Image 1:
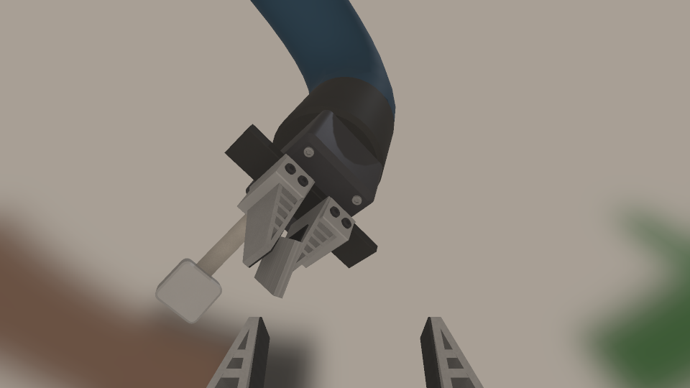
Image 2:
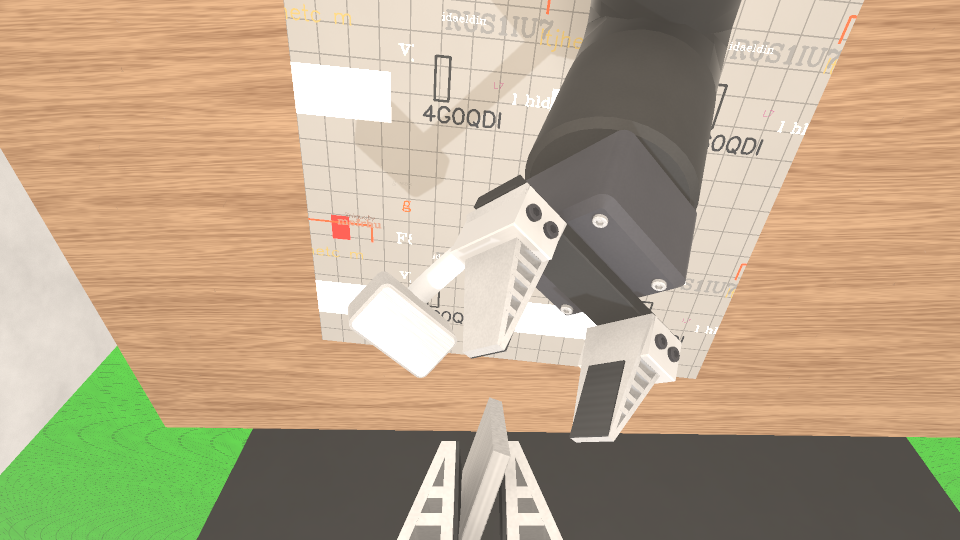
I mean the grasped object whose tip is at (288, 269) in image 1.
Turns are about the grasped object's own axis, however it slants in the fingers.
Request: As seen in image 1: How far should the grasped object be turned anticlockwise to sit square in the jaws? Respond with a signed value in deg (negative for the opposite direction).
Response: -20
